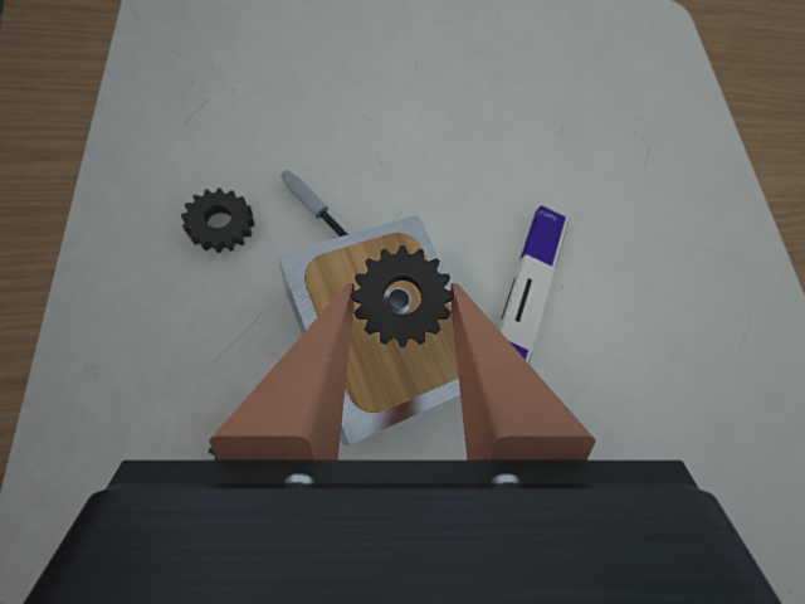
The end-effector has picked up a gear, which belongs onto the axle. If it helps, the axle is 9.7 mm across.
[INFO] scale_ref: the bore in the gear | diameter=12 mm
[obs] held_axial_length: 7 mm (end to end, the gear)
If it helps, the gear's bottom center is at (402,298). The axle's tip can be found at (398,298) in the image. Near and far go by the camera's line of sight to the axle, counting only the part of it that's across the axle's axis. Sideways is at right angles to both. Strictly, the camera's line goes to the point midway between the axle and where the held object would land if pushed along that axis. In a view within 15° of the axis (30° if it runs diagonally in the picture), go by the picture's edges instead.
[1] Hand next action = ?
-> Swing the gear's tail end 5° right and 15° away from the camera, pivoting on its bottom. Move the gear 1 mm left and 2 mm away from the camera. Then push it straight on.
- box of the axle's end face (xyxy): [388, 289, 408, 308]
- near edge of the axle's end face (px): (394,307)
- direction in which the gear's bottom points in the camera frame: [0.00, 0.16, 0.99]
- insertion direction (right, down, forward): [-0.19, 0.33, 0.92]
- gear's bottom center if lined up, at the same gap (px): (402,292)
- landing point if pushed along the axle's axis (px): (399,304)
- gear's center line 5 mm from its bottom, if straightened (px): (405,293)
